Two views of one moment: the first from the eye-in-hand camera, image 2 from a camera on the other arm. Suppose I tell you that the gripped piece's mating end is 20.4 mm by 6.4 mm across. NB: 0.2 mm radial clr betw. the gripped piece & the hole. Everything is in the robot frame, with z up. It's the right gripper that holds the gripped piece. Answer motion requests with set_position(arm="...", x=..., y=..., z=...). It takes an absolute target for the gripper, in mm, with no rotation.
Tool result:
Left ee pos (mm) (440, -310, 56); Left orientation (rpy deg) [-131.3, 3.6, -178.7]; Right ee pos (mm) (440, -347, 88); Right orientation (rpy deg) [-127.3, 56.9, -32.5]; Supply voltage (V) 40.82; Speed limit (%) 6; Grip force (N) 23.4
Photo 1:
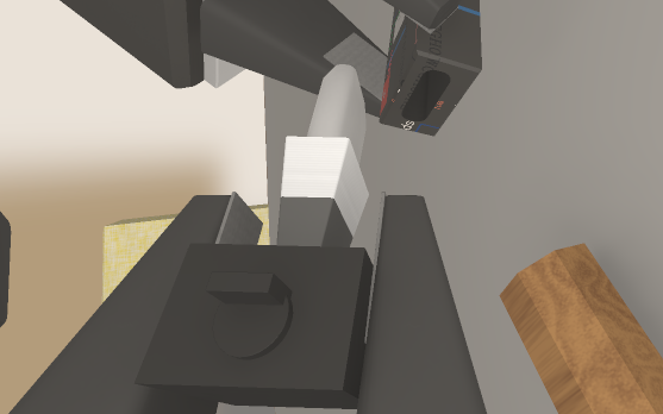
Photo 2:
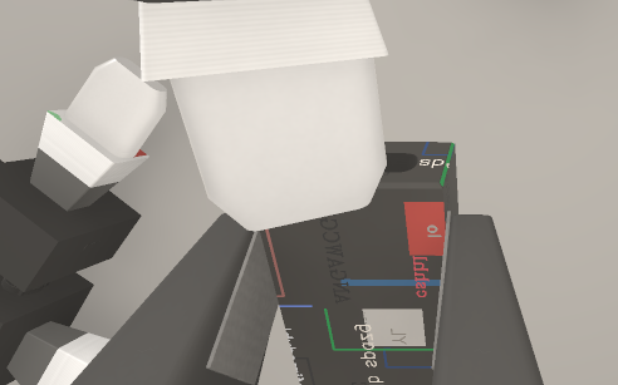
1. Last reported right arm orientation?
[-127.3, 56.9, -32.5]
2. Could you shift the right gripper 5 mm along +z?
set_position(arm="right", x=440, y=-347, z=93)
